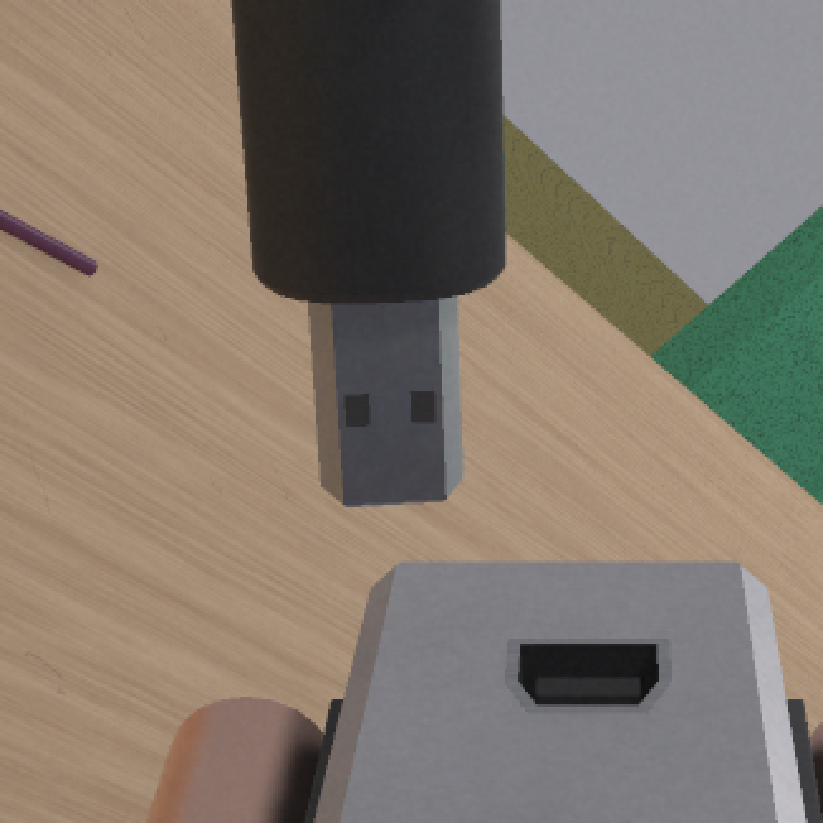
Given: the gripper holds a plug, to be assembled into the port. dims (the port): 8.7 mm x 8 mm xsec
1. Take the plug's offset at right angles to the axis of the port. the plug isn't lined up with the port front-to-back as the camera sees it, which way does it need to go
back, away from the camera
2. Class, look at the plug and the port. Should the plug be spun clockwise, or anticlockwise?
clockwise
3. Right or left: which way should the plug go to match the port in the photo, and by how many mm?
Right, 11 mm
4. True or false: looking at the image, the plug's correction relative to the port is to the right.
True
